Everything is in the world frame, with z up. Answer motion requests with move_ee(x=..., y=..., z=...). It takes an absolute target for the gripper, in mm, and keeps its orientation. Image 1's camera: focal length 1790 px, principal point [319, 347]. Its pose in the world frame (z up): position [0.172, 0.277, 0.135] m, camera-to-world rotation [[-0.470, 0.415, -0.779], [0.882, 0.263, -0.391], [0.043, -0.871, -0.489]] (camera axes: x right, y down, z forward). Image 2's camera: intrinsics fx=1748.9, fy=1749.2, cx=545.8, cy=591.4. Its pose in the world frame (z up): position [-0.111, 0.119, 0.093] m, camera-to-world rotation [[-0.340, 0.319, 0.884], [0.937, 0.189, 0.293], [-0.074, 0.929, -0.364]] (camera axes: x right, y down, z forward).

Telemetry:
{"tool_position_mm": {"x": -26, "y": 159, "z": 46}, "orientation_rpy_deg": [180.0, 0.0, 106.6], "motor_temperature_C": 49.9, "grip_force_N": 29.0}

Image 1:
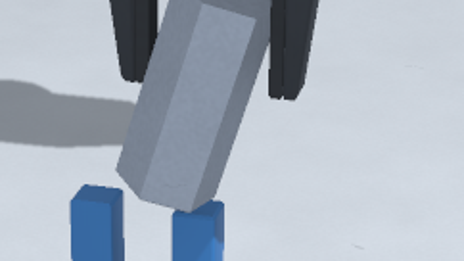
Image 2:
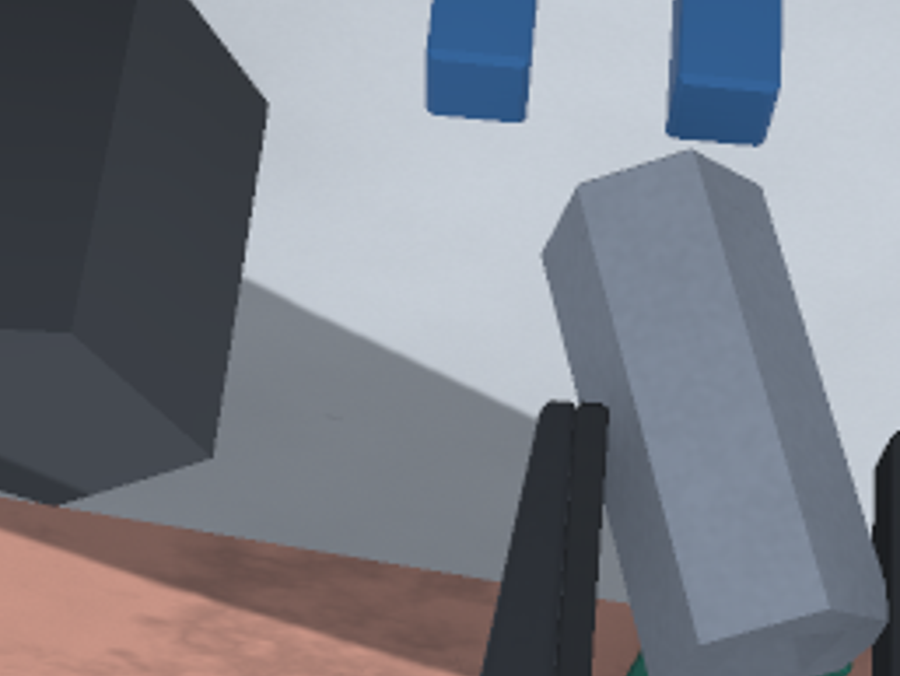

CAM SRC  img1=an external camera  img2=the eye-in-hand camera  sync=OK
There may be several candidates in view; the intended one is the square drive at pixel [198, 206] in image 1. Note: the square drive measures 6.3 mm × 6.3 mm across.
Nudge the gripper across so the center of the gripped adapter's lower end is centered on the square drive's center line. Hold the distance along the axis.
move_ee(x=-31, y=161, z=46)
